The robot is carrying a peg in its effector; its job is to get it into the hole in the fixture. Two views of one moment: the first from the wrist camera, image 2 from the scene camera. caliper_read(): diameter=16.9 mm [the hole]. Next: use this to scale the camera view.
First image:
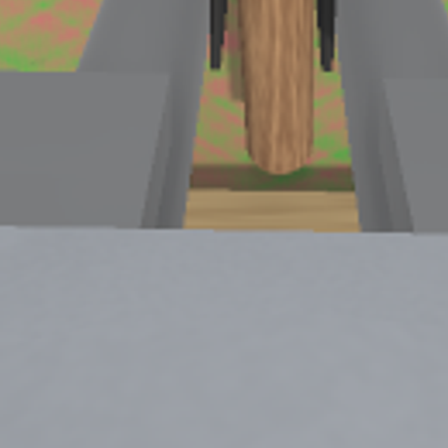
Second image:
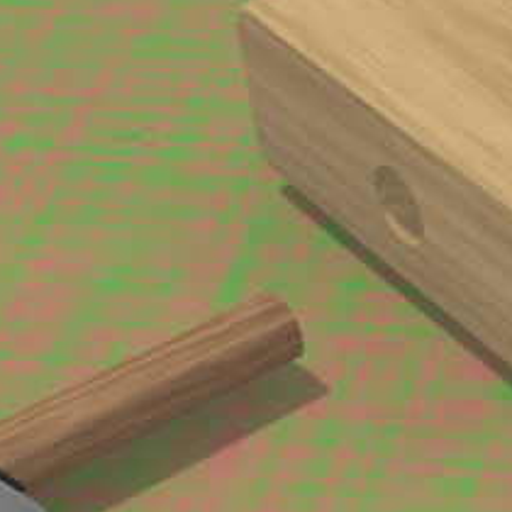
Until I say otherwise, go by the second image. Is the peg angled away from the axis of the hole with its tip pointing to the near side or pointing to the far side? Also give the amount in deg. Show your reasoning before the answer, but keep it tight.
If it were straight, the peg would be seen about 71° from end-on
It's seen about 69° from end-on
Its back end leans 71 - 69 = 2° to the near side, so its tip points to the far side
Final answer: 2° to the far side
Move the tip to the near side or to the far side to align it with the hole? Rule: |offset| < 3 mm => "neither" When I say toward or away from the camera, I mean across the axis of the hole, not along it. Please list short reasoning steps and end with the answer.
The second image: tip at [283, 323], hole at [398, 205]
The first image: tip at [279, 143], hole at [280, 269]
Let g be the gap along the axis, d the offset away from the second image's camera, and s the offset downward in the second image
s ≈ 11.6 mm
In the second image it looks 29.9 mm out along the axis: 0.91 g + 0.41 d - 0.01 s = 29.9
In the first image it looks -1.6 mm across the axis (right is positive): 0.75 d - 0.67 s = -1.6
Solving: g = 29.3 mm, d = 8.2 mm
Final answer: near side
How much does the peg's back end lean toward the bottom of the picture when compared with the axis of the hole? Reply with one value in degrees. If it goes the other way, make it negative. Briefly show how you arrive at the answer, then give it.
Tip at [283, 323]
50 mm back along its center line: [51, 439]
If it were straight, that would be at [46, 433]
The difference has a component of 6.8 px toward the bottom of the picture
At about 5.53 px/mm, that's 6.8 / 5.53 = 1.2 mm
Its back end leans asin(1.2 / 50) = 1° that way, so its tip points toward the top of the picture
Final answer: 1
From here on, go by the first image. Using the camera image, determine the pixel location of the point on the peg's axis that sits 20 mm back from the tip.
[278, 91]
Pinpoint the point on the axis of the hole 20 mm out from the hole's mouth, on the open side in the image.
[282, 227]
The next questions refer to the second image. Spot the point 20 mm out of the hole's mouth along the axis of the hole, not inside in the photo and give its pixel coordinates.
[311, 244]
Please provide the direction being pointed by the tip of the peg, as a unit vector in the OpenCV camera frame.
[0.75, -0.44, 0.48]
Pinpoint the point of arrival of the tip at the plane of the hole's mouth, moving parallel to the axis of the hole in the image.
[408, 265]
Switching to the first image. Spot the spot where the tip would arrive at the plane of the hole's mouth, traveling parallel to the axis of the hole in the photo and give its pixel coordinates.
[276, 209]
